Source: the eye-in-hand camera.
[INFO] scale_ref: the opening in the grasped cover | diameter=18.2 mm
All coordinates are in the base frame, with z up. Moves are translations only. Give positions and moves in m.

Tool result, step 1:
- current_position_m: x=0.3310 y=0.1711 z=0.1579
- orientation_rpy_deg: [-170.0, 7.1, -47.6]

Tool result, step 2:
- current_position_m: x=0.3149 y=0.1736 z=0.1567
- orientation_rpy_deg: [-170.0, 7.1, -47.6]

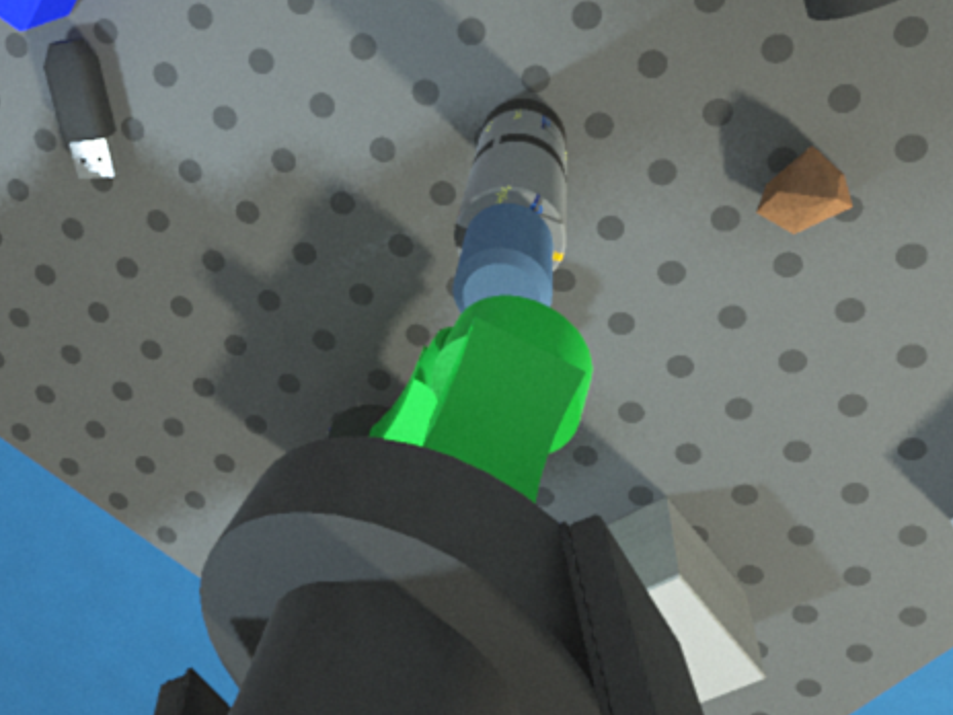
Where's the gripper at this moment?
x=0.3149 y=0.1736 z=0.1567
